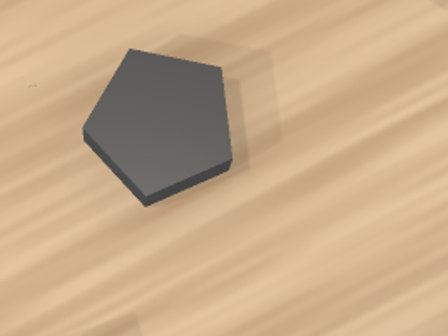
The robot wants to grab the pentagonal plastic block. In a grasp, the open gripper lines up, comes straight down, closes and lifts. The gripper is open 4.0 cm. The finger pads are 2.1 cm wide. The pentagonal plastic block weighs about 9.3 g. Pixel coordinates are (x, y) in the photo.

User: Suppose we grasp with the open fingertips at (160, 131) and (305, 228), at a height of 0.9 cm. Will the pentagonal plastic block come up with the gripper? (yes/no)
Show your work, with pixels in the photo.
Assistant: Way in: a finger hits the pentagonal plastic block at (134, 162).
Answer: no
